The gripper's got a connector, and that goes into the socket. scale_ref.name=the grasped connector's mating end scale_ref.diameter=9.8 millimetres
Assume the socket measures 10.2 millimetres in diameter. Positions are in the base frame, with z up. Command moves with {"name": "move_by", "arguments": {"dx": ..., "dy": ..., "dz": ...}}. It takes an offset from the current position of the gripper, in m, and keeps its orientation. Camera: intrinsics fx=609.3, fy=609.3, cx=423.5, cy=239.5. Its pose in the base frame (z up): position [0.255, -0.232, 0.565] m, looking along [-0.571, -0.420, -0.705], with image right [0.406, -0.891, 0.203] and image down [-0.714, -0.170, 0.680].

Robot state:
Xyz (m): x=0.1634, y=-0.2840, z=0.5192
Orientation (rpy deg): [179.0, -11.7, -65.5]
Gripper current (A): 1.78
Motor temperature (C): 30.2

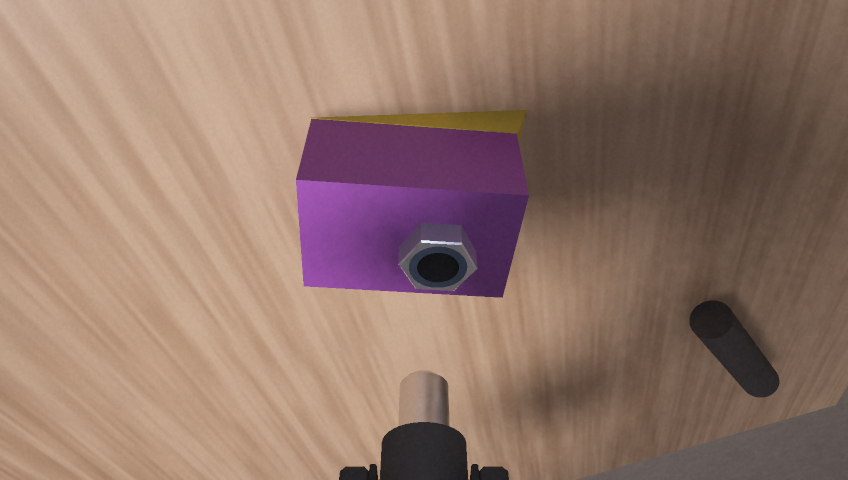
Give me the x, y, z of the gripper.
x=0.1634, y=-0.2840, z=0.5192
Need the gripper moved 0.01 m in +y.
{"name": "move_by", "arguments": {"dx": 0.0000, "dy": 0.0100, "dz": 0.0000}}
